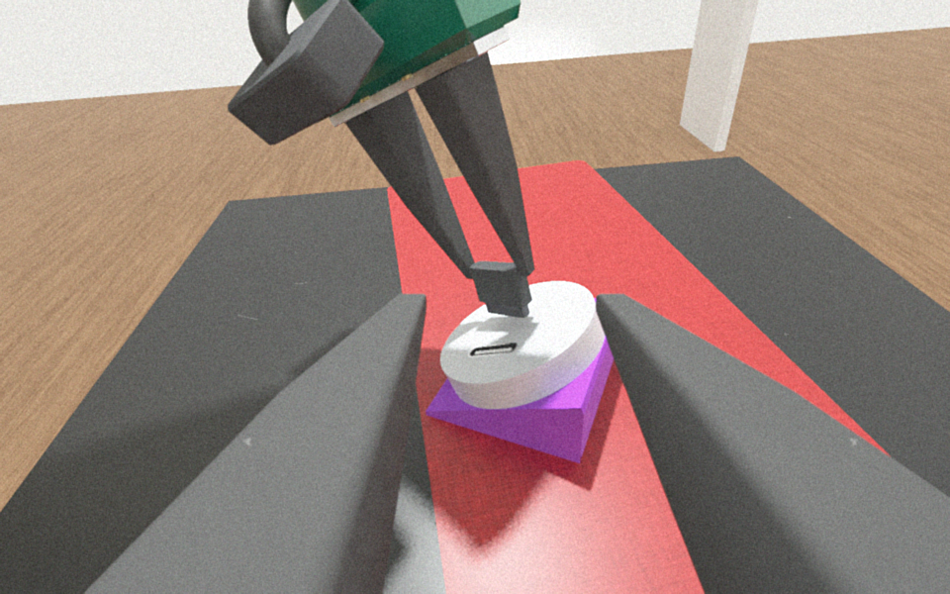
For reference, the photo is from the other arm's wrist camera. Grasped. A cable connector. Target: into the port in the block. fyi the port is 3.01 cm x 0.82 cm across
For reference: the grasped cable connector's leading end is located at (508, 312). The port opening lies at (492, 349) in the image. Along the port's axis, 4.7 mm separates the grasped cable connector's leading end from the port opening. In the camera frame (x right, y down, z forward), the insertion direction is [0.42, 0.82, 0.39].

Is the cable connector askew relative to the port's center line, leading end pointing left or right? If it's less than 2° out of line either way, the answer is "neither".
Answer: left
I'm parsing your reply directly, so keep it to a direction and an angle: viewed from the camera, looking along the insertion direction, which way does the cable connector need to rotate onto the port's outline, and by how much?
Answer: counterclockwise 12.6°
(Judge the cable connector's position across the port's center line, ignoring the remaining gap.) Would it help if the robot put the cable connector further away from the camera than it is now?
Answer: No
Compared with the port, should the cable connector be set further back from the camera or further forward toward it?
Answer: Further forward
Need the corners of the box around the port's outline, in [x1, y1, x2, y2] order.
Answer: [469, 343, 516, 356]
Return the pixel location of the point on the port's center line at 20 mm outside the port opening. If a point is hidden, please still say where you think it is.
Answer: (477, 321)
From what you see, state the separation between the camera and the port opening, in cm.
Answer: 28.9 cm
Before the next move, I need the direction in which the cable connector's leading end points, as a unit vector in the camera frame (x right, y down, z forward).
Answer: [0.26, 0.87, 0.41]
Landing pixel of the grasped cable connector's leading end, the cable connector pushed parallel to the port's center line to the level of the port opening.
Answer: (511, 318)
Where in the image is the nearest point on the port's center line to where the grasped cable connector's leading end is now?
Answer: (488, 343)
